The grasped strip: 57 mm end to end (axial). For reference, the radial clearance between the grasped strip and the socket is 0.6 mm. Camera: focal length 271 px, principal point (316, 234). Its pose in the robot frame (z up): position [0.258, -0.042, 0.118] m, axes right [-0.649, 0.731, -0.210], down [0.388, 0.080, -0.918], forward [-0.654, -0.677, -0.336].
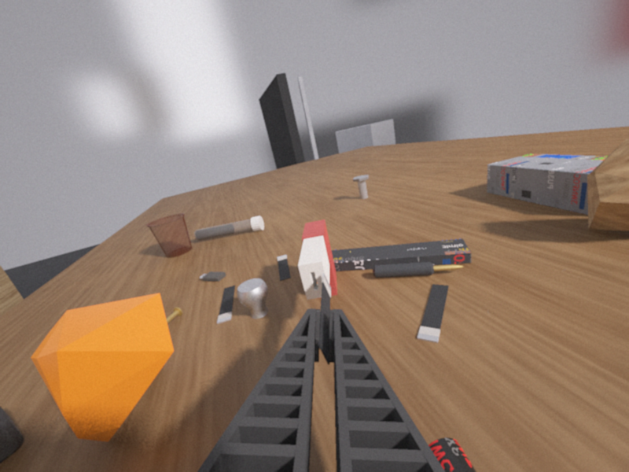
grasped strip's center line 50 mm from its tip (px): (324, 341)
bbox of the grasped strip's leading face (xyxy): [322, 272, 330, 288]
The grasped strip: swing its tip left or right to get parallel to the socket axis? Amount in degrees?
left, 1 deg
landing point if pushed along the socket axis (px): (326, 279)
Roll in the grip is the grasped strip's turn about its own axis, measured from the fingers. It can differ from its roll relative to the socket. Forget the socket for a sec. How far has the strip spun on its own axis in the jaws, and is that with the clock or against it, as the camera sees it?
22 degrees against the clock
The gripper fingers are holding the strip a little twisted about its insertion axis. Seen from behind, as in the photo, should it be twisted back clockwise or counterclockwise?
Clockwise
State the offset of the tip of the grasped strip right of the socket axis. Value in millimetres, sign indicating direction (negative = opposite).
7
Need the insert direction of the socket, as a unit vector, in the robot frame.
[-0.77, -0.63, 0.00]
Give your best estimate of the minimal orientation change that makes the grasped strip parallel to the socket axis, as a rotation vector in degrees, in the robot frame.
[0, 0, 1]
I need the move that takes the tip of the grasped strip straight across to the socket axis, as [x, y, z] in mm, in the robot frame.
[4.8, -5.8, 0.2]
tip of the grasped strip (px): (326, 280)
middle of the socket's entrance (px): (314, 281)
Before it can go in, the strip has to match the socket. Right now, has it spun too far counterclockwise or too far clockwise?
counterclockwise
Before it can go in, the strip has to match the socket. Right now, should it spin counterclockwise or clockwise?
clockwise
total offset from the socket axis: 8 mm
